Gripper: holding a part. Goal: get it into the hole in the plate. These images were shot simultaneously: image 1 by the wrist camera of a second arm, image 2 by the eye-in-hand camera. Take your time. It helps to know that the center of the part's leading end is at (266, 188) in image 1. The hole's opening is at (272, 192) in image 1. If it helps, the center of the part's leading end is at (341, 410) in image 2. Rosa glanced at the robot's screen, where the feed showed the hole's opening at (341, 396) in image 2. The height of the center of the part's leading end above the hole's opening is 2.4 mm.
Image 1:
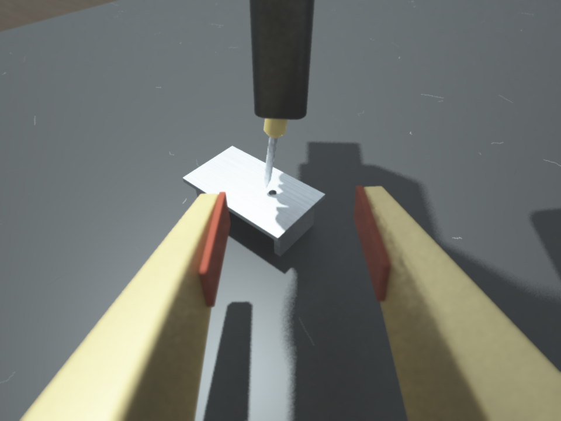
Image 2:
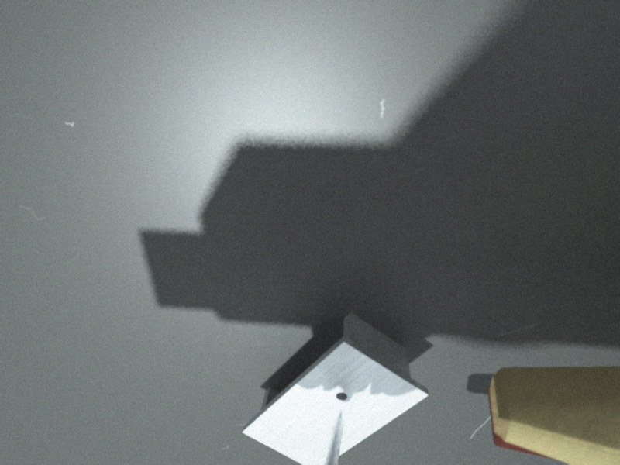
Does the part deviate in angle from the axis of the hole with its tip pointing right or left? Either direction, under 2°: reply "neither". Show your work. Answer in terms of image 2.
Tip at (341, 410)
10 mm back along its center line: (335, 440)
If it were straight, that would be at (340, 445)
The difference has a component of 4.7 px left
At about 4.02 px/mm, that's 4.7 / 4.02 = 1.2 mm
Its tail end leans asin(1.2 / 10) = 7° that way, so its tip points right
=> Right
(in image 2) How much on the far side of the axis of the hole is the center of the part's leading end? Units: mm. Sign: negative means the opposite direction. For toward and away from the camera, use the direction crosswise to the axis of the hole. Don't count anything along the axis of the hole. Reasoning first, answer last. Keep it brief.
Image 2: tip at (341, 410), hole at (341, 396)
Image 1: tip at (266, 188), hole at (272, 192)
Let g be the gap along the axis, d the offset away from image 2's camera, and s the offset to the right in image 2
s ≈ 0.0 mm
In image 2 it looks 3.4 mm out along the axis: 0.79 g + 0.62 d = 3.4
In image 1 it looks -2.5 mm across the axis (right is positive): -1.0 d - 0.09 s = -2.5
Solving: g = 2.3 mm, d = 2.5 mm
=> 2.5
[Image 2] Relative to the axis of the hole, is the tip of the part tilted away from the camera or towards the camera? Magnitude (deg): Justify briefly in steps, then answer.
Tip at (341, 410)
10 mm back along its center line: (335, 440)
If it were straight, that would be at (340, 445)
The difference has a component of 3.6 px towards the camera
At about 2.45 px/mm, that's 3.6 / 2.45 = 1.5 mm
Its tail end leans asin(1.5 / 10) = 9° that way, so its tip points away from the camera
=> Away, 9°
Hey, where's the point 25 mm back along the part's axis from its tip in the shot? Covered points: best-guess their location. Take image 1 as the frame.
(274, 129)
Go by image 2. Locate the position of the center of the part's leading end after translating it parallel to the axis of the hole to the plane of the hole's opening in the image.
(341, 402)
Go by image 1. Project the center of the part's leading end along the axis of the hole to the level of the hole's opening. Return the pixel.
(266, 192)
